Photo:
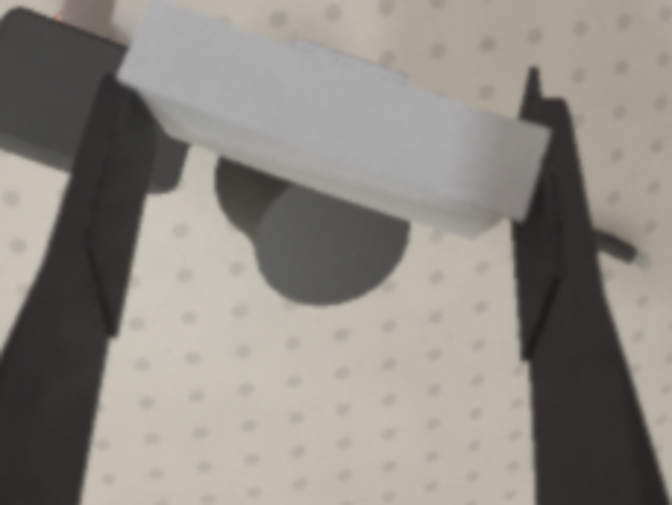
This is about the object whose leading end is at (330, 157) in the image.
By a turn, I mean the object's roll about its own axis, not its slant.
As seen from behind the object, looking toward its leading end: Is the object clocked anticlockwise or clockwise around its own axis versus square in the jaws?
clockwise
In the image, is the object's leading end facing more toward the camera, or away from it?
away
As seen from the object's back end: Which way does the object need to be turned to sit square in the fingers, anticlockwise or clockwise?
anticlockwise
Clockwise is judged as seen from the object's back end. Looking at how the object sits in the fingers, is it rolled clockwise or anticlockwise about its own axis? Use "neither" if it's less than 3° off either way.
clockwise
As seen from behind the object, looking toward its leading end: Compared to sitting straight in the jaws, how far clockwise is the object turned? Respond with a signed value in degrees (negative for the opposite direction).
16
